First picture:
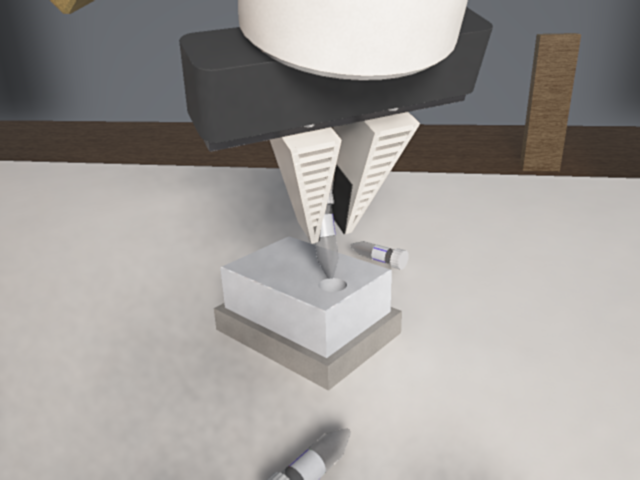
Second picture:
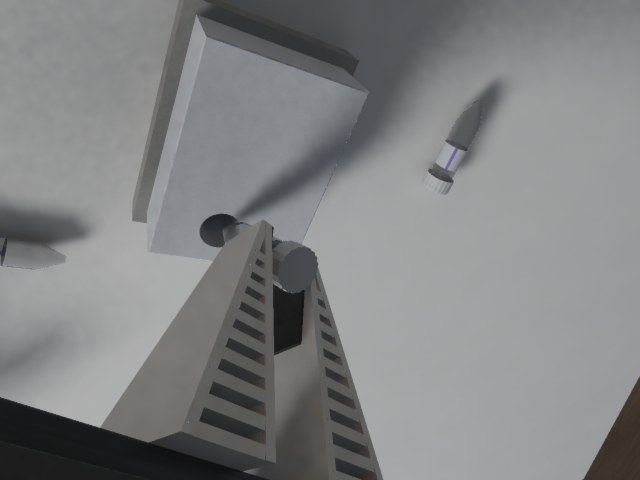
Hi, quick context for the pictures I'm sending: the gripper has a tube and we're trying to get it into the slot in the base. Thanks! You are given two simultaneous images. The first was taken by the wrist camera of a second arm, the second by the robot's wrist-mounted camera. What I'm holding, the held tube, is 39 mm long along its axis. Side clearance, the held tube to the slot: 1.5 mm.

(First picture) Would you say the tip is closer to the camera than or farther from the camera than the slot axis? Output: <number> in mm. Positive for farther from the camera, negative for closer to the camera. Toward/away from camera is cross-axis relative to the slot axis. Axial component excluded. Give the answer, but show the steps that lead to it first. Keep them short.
The first picture: tip at (330, 278), slot at (332, 284)
The second picture: tip at (226, 230), slot at (220, 230)
Let g be the gap along the axis, d the offset away from the first picture's camera, and s the offset to the right in the first picture
s ≈ -0.8 mm
In the first picture it looks 2.9 mm out along the axis: 0.88 g + 0.48 d = 2.9
In the second picture it looks 1.7 mm across the axis (right is positive): 0.97 d + 0.23 s = 1.7
Solving: g = 2.2 mm, d = 1.9 mm
Answer: 1.9

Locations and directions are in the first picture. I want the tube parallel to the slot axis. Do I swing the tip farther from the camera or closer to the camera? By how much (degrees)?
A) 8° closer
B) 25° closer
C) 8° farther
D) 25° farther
D
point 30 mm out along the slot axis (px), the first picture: (331, 222)
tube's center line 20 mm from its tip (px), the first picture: (324, 234)
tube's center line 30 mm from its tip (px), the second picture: (278, 259)
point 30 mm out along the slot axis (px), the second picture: (235, 294)
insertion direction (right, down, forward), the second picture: [-0.29, -0.58, 0.76]
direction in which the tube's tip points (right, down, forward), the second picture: [-0.61, -0.27, 0.74]
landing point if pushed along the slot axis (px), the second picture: (225, 226)
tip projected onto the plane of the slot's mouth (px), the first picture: (330, 282)

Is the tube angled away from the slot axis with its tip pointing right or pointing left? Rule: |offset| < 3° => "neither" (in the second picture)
left

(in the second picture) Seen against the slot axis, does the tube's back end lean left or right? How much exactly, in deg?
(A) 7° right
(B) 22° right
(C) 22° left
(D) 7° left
B

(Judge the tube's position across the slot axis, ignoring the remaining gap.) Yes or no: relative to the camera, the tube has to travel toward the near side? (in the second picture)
No

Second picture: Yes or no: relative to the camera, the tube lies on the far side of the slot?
No
